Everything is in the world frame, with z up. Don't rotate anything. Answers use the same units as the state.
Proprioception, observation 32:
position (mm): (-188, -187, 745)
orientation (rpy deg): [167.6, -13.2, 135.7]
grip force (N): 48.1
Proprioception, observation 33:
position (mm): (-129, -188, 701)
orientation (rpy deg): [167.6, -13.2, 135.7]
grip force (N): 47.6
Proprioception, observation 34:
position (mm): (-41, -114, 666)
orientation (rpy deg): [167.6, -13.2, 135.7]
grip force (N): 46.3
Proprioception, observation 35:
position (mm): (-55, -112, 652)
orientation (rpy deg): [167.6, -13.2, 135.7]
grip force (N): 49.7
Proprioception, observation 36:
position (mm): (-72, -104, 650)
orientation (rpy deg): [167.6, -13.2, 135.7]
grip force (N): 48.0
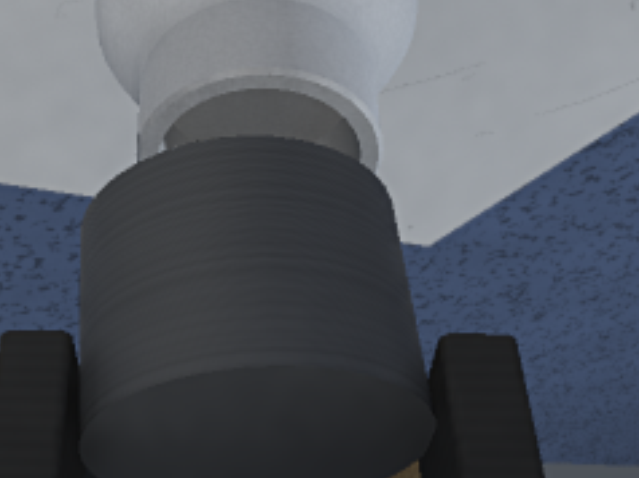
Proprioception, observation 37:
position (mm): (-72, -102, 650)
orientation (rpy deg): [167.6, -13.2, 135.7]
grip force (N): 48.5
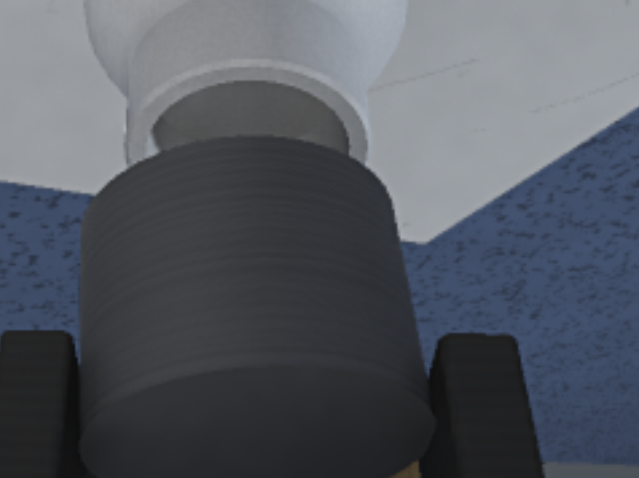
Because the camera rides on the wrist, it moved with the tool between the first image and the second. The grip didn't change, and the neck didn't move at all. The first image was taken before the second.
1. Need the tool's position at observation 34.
(-41, -114, 666)

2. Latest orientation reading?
[167.6, -13.2, 135.7]
